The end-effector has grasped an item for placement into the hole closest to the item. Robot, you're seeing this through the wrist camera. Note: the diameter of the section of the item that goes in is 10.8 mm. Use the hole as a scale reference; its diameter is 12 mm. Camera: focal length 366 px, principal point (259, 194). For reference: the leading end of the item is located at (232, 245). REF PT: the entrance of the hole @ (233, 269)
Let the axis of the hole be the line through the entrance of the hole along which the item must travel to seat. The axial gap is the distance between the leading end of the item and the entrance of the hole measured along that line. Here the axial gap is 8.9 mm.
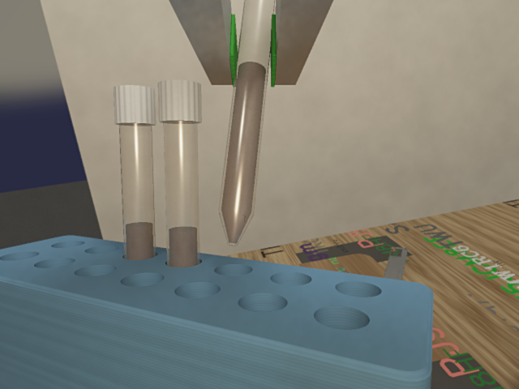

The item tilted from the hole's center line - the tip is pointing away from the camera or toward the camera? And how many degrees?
toward, 18 degrees

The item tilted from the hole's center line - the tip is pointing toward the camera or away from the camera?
toward

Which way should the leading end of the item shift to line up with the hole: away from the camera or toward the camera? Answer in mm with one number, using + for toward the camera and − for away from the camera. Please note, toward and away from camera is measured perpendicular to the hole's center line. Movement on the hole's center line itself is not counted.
-5.0

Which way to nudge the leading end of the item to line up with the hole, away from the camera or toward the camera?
away

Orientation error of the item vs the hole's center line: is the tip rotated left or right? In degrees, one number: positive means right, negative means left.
-7

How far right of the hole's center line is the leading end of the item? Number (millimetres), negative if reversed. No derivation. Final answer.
-0.2

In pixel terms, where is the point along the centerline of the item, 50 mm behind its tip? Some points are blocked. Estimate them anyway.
(249, 91)

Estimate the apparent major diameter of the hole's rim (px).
38 px

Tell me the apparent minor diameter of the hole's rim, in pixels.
12 px

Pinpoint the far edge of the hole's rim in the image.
(233, 264)

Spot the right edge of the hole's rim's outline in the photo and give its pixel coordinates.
(252, 269)

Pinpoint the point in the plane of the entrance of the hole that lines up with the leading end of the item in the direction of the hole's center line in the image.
(232, 274)

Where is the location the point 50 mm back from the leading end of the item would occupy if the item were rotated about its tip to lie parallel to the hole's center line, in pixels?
(231, 71)
